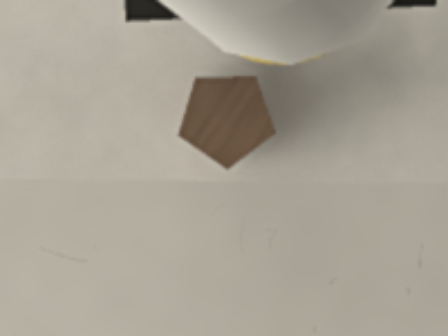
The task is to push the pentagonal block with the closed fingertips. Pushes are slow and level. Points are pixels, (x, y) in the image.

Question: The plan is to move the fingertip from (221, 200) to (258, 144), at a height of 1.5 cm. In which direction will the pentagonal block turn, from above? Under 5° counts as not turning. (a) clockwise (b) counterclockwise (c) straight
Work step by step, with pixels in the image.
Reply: In the image, it goes mostly up.
The center of mass is at (228, 118).
The push's line passes right of the center of mass.
Pushing up, right of the center of mass, turns it counterclockwise.
Answer: b
